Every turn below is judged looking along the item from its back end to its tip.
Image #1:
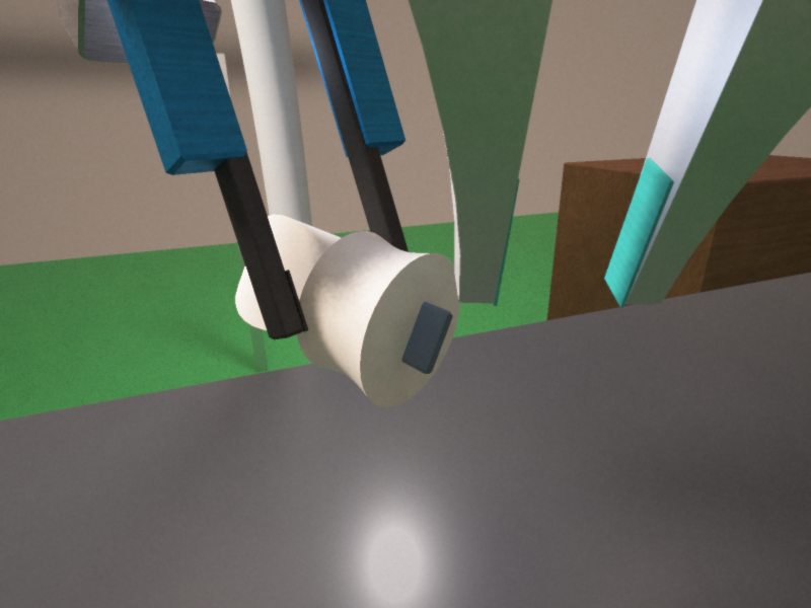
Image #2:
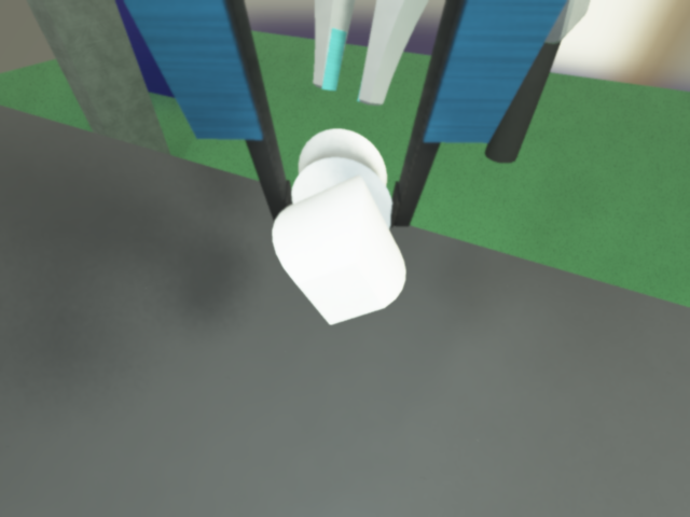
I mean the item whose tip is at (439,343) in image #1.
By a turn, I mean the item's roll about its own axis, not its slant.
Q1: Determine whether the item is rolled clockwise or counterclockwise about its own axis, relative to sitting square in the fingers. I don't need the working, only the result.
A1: counterclockwise

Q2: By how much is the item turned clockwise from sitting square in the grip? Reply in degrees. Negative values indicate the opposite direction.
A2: -27
